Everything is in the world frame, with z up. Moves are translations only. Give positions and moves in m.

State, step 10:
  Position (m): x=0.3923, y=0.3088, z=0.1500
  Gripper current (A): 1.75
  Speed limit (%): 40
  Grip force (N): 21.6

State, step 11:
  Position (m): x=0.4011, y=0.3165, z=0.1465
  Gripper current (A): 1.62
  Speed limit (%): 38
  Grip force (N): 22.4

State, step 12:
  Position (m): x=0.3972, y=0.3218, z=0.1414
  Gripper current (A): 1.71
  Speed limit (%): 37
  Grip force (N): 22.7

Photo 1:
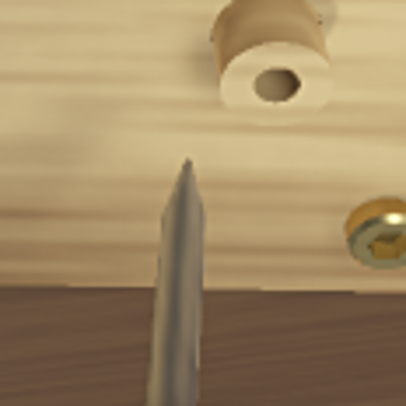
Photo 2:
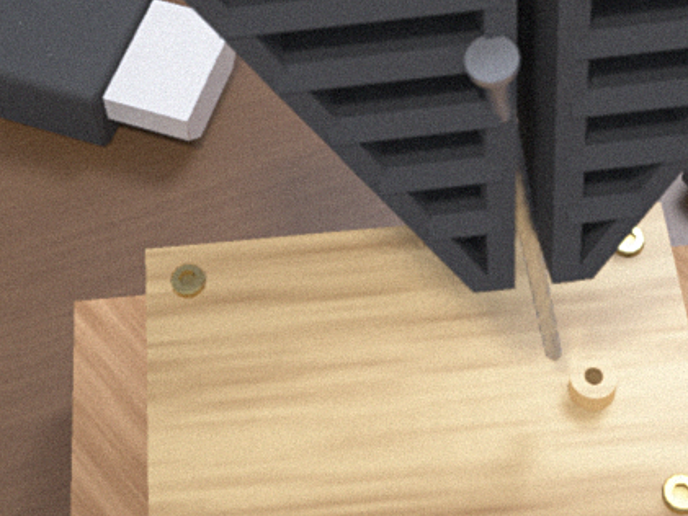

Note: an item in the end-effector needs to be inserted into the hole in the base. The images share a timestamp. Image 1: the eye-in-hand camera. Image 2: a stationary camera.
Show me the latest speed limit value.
37%
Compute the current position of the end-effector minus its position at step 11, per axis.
x=-0.0039, y=0.0053, z=-0.0051
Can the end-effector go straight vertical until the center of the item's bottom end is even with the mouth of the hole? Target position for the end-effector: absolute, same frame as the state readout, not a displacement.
x=0.3972, y=0.3218, z=0.1365
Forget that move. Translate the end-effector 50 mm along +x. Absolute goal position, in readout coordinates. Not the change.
x=0.4472, y=0.3218, z=0.1414
